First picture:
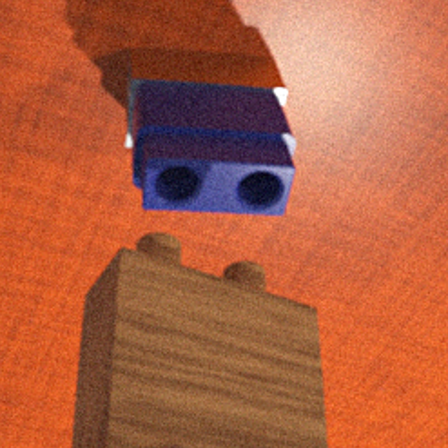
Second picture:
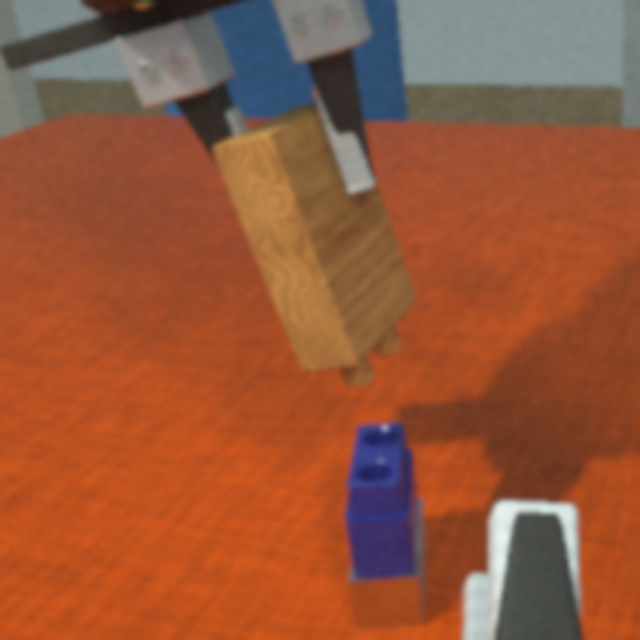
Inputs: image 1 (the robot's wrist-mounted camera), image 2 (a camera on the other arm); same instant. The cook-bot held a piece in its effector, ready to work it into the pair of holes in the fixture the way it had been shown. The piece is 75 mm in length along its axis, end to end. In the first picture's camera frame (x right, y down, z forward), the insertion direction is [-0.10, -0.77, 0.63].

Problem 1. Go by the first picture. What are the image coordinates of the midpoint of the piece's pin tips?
[202, 257]
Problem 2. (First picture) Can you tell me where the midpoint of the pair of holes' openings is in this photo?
[218, 188]
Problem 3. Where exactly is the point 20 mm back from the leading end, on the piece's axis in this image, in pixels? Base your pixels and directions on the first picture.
[202, 344]
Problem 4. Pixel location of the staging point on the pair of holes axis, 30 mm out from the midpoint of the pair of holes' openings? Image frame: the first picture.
[234, 276]
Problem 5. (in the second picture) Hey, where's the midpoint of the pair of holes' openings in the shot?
[377, 452]
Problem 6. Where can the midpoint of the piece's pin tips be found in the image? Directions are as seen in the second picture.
[374, 365]
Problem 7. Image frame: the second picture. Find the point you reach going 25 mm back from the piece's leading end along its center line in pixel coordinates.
[346, 289]
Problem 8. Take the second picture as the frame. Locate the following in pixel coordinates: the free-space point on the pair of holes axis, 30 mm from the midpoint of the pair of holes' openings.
[366, 365]
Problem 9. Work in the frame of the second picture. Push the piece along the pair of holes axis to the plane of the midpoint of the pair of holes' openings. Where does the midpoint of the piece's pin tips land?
[383, 440]
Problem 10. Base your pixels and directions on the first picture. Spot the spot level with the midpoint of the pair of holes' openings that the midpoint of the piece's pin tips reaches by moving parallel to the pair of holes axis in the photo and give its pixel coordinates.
[191, 181]
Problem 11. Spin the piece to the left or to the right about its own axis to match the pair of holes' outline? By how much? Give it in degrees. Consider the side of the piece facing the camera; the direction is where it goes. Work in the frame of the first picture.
21 degrees left
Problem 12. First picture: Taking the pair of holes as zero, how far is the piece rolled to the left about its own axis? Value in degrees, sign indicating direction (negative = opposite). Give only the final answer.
-21
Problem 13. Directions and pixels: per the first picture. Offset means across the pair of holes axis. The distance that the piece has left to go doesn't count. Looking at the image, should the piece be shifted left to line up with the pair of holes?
No
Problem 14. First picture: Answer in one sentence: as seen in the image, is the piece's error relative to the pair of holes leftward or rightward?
Its error is leftward.
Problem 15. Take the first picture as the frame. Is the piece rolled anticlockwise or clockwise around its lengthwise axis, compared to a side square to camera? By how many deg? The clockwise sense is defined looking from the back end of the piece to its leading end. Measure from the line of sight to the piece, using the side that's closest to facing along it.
29 degrees clockwise
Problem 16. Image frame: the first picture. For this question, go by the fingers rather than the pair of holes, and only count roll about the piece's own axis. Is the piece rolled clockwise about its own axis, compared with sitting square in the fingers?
Yes
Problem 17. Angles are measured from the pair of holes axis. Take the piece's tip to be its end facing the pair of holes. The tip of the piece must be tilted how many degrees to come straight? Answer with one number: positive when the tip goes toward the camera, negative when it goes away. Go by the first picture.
-12°
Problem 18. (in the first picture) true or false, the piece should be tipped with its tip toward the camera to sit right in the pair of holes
false
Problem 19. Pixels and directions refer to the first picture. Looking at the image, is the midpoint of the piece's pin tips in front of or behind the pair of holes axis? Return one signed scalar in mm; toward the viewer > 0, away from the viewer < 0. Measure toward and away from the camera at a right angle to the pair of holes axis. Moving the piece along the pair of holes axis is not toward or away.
3.3
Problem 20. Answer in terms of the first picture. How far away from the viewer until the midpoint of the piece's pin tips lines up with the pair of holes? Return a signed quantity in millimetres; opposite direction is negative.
3.3
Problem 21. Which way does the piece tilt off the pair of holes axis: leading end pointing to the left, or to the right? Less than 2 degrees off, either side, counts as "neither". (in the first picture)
Right
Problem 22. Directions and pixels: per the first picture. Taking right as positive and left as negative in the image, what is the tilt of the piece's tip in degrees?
7°
